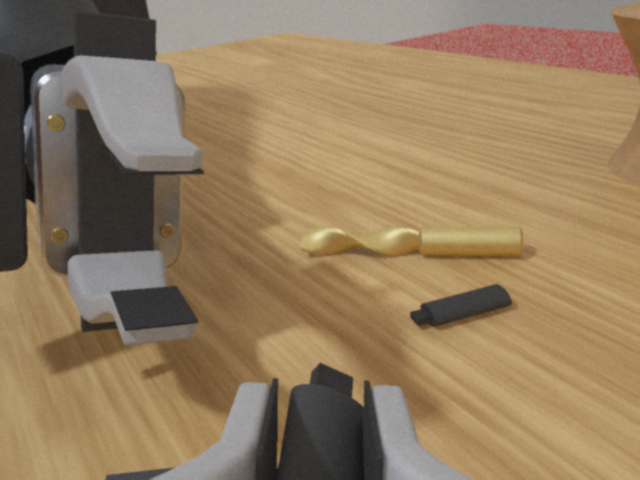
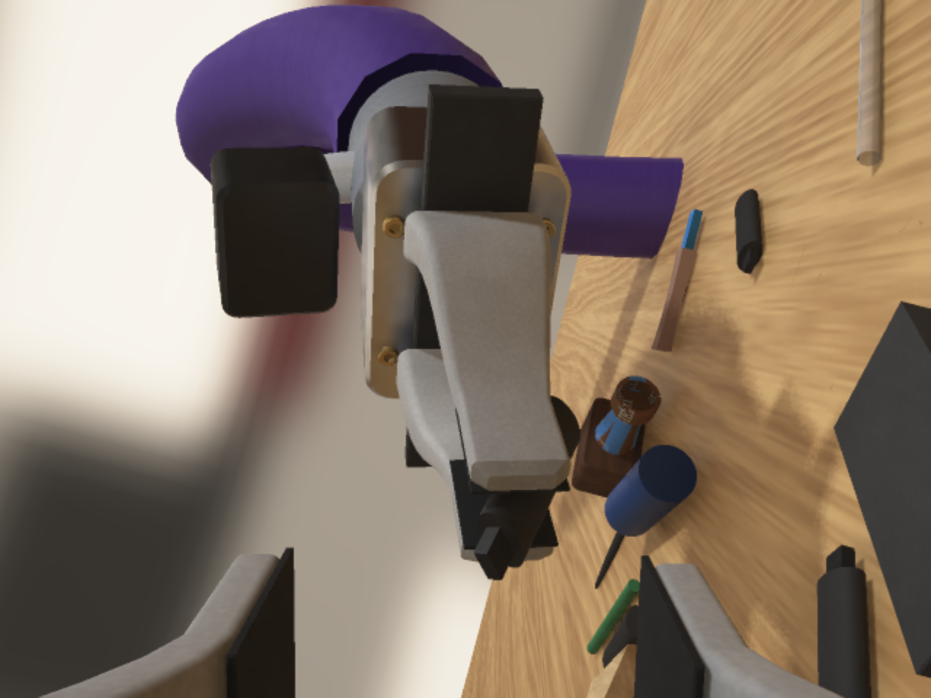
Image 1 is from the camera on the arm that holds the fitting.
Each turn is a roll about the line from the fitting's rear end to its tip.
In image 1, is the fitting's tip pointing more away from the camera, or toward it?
away

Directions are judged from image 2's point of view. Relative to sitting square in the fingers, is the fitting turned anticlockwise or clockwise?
anticlockwise

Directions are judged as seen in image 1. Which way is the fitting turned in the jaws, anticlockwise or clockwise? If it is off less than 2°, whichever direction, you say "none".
clockwise

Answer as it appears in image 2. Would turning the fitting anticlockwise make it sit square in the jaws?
no

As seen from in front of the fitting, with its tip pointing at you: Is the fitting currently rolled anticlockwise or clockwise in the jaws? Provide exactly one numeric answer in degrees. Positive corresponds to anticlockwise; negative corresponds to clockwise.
29
